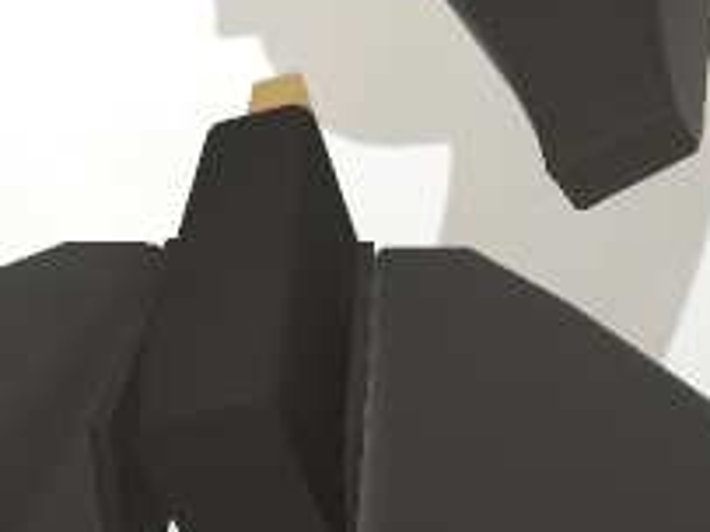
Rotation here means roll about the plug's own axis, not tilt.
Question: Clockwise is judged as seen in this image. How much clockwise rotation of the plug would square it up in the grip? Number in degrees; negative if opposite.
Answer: 16
